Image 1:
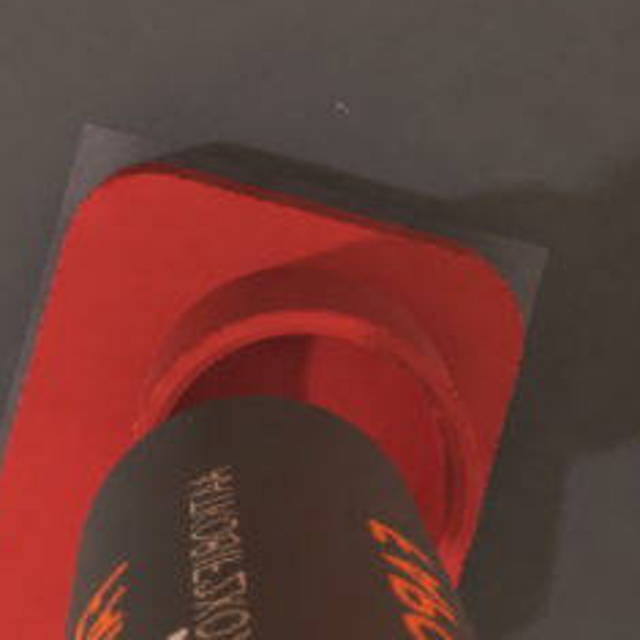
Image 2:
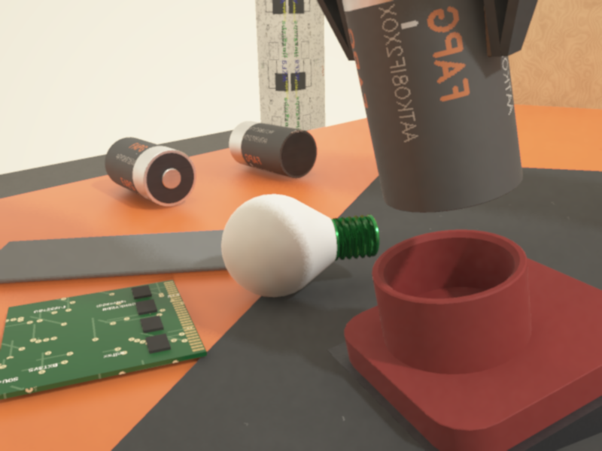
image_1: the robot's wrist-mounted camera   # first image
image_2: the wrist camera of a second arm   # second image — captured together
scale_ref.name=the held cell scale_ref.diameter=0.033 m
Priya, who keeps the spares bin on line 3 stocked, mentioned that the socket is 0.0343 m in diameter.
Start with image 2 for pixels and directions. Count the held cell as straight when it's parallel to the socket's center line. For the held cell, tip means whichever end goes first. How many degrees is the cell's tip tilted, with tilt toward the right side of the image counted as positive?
3°
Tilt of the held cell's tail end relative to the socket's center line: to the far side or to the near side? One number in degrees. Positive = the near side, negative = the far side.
-3
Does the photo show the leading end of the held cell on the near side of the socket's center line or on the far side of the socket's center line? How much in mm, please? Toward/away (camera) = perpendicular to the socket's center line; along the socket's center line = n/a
near side, 5.2 mm
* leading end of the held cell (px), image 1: [252, 566]
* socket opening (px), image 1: [303, 487]
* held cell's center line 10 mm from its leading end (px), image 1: [259, 619]
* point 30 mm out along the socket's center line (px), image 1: [317, 622]
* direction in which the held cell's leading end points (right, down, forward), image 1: [-0.09, -0.03, 1.00]
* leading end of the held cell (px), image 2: [451, 187]
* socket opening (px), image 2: [446, 261]
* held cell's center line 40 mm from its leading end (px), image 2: [423, 17]
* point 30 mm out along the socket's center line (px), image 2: [433, 155]
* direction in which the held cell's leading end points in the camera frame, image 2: [0.24, 0.91, 0.33]
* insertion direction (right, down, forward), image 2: [0.20, 0.90, 0.38]
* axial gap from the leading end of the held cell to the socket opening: 23.2 mm
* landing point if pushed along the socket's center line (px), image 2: [460, 270]
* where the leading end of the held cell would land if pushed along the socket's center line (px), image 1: [251, 471]
